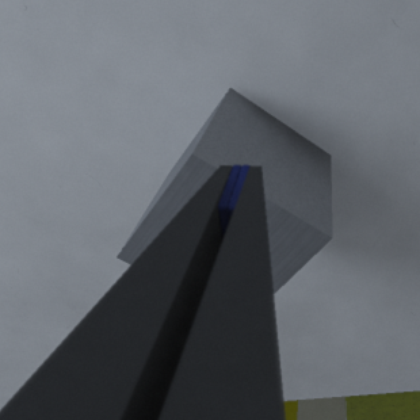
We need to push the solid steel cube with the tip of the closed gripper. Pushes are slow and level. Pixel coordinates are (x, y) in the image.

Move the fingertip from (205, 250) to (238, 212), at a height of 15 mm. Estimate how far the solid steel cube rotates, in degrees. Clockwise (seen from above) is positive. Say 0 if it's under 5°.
-21
